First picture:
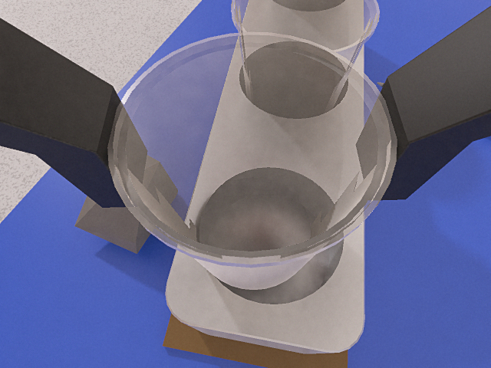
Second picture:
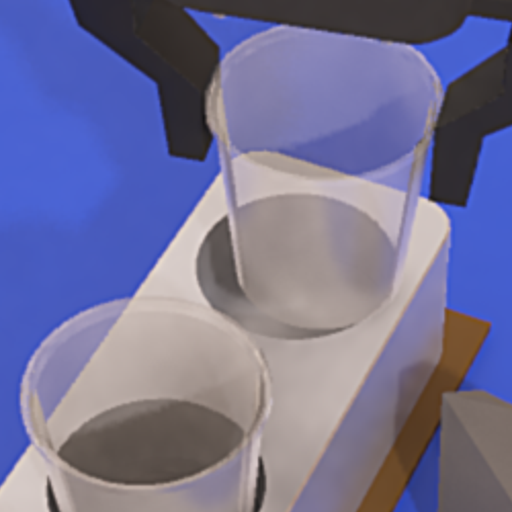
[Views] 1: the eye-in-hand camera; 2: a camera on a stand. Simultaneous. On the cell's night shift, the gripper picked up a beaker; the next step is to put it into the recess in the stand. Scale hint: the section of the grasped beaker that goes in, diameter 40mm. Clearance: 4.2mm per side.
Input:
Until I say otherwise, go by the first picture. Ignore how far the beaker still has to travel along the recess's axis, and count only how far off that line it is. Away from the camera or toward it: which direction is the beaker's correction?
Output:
Away from the camera.
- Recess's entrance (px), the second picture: (295, 264)
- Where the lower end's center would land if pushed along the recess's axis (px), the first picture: (253, 228)
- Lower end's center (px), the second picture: (320, 266)
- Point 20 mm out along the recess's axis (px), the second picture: (294, 205)
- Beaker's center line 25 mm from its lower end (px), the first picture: (252, 194)
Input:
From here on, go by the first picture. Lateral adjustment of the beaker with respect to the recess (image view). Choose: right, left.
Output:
Right
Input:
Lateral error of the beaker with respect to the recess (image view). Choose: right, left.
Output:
Left
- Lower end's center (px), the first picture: (253, 228)
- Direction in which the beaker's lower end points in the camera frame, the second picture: [0.04, 0.66, 0.75]
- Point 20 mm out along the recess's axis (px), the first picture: (275, 202)
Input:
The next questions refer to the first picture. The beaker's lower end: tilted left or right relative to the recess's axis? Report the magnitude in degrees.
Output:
1° right
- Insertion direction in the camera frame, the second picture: [0.05, 0.66, 0.75]
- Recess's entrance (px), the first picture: (271, 228)
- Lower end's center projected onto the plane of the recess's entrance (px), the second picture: (320, 268)
